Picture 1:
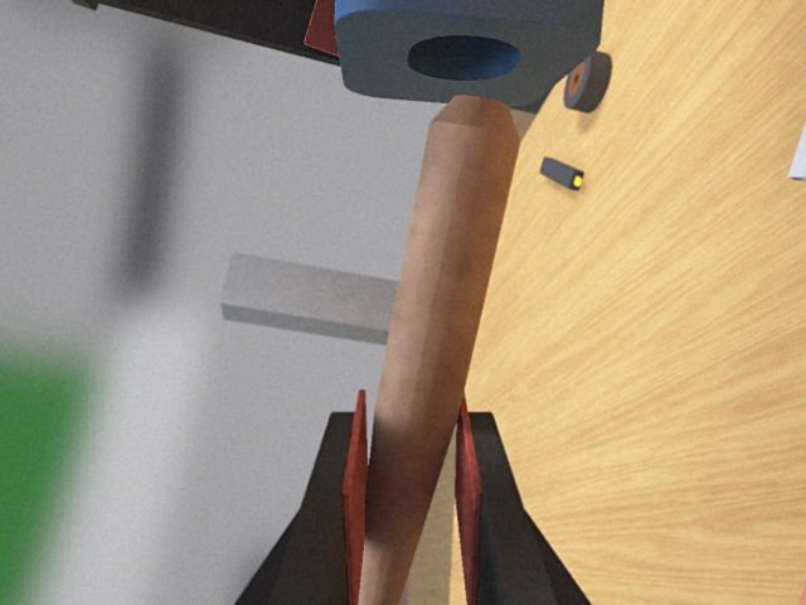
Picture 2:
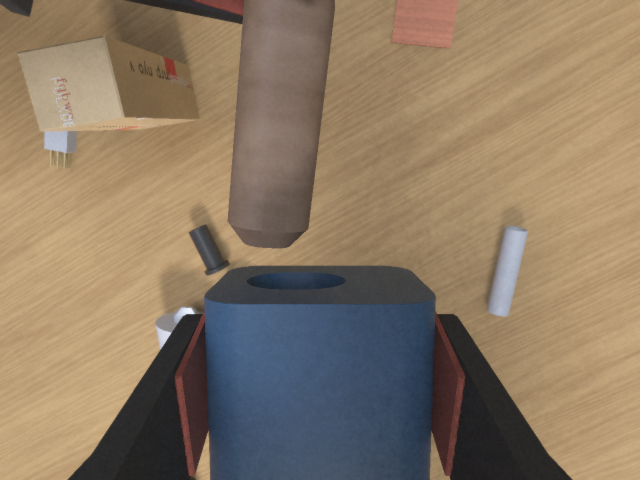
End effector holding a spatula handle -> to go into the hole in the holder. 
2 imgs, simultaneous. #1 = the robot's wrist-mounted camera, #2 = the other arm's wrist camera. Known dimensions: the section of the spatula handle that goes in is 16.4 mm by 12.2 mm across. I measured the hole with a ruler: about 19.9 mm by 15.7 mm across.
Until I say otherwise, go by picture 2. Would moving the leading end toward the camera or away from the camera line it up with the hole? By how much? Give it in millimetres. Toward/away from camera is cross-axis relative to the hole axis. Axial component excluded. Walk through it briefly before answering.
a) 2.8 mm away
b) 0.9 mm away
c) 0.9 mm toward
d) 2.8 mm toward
Picture 2: leading end at (266, 243), hole at (296, 280)
Picture 1: leading end at (482, 103), hole at (462, 60)
Let g be the gap along the axis, d the offset away from picture 2's camera, and s the offset to the right in picture 2
s ≈ -6.0 mm
In picture 2 it looks 7.7 mm out along the axis: 0.98 g + 0.21 d + 0.01 s = 7.7
In picture 1 it looks 3.1 mm across the axis (right is positive): 1.0 d - 0.05 s = 3.1
Solving: g = 7.3 mm, d = 2.8 mm
=> d
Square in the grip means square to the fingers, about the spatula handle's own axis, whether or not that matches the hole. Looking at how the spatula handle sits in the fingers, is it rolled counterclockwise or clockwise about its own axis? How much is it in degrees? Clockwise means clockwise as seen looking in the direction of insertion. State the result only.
counterclockwise, 12°
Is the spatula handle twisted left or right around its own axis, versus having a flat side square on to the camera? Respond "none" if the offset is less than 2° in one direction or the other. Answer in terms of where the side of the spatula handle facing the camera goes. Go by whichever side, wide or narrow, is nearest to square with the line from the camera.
right
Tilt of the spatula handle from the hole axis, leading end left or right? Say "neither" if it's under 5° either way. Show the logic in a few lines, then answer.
Leading end at (266, 243)
30 mm back along its center line: (281, 90)
If it were straight, that would be at (264, 91)
The difference has a component of 17.6 px right
At about 5.22 px/mm, that's 17.6 / 5.22 = 3.4 mm
Its tail end leans asin(3.4 / 30) = 7° that way, so its leading end points left
=> left
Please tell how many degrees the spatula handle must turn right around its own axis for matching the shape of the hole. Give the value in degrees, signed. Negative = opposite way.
-15
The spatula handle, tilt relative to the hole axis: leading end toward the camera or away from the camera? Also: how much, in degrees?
away, 8°
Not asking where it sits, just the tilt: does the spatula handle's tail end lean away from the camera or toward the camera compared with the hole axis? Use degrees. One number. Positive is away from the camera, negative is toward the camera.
-8
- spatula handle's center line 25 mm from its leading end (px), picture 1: (444, 282)
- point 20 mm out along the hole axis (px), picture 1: (452, 200)
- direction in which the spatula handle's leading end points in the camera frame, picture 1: [0.19, -0.96, -0.21]
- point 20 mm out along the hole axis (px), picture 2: (295, 180)
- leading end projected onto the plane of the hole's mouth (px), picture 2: (267, 277)
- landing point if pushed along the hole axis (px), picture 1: (486, 47)
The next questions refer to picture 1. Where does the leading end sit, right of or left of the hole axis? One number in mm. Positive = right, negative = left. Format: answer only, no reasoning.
3.2
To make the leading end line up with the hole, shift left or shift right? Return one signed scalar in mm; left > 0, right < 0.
3.2
